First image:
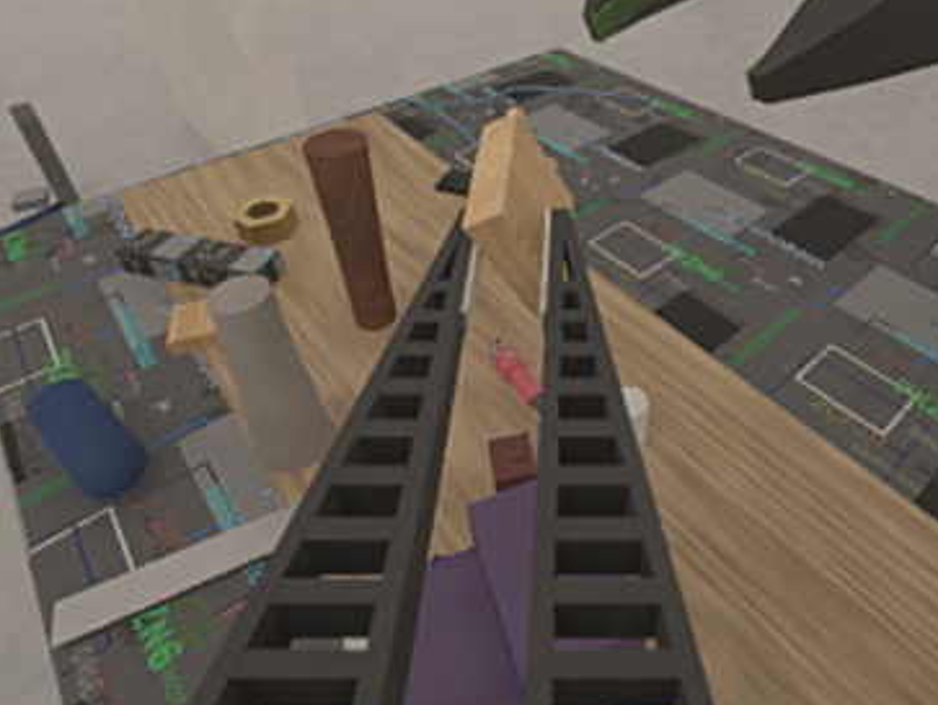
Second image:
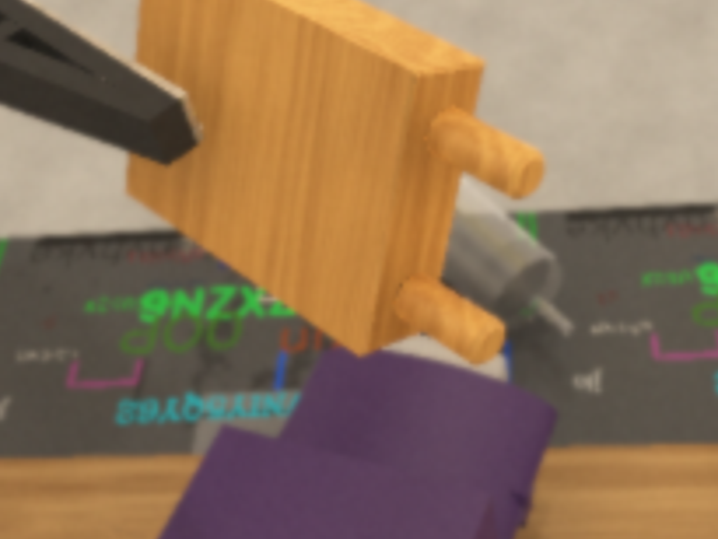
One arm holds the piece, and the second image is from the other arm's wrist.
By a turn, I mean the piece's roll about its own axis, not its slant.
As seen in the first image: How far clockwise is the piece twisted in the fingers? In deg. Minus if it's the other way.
-27
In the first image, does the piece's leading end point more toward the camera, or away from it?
away
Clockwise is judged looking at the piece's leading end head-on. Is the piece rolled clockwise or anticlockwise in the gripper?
clockwise
